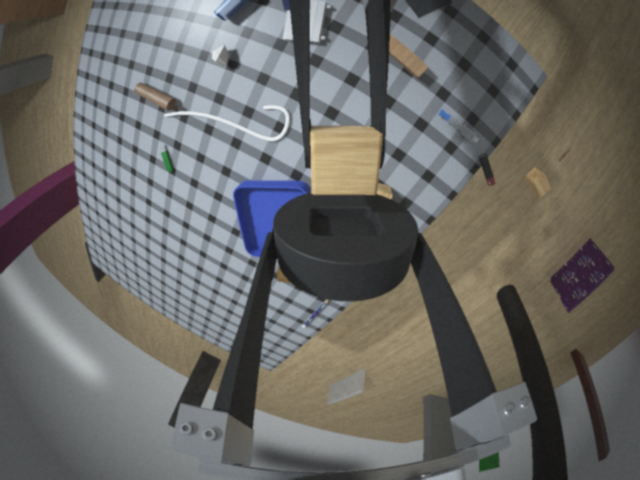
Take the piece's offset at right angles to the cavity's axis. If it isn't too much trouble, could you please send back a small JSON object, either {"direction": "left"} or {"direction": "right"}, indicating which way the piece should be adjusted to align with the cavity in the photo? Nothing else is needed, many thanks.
{"direction": "right"}

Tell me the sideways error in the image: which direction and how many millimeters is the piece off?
Left, 2.3 mm

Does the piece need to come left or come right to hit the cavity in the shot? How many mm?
Right, 2.3 mm
